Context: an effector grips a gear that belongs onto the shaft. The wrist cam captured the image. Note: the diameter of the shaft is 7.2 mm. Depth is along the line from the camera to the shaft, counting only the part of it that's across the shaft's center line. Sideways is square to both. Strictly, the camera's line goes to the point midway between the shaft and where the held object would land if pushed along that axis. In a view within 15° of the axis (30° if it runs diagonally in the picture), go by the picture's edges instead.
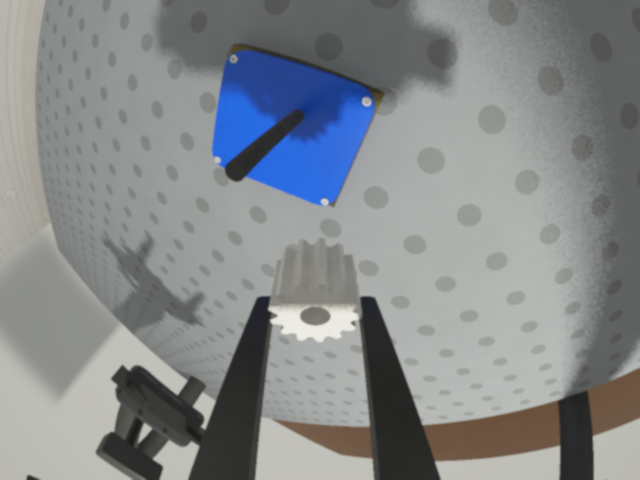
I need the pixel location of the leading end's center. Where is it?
[316, 269]
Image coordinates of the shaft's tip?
[234, 171]
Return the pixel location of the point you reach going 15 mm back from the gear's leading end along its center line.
[315, 305]
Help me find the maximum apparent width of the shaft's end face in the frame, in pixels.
23 px
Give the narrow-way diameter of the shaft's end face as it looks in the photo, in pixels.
18 px
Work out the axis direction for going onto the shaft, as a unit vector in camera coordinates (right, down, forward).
[0.23, -0.63, 0.74]
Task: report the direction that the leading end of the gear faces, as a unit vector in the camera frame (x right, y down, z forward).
[0.00, -0.59, 0.80]
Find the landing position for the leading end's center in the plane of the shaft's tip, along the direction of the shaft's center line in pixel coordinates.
[321, 253]
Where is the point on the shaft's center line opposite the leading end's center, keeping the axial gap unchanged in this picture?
[222, 183]
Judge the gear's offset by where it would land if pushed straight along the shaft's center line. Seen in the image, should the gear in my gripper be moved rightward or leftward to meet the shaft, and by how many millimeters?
Leftward, 38.3 mm
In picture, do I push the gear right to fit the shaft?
No
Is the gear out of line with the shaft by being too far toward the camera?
No
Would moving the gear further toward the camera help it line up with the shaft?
Yes
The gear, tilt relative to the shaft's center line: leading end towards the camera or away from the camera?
away
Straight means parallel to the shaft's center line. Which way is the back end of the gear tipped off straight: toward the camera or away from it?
The back end is tipped toward the camera.
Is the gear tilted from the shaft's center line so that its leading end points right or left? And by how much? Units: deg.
left, 9°
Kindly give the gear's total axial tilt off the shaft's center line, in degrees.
14°
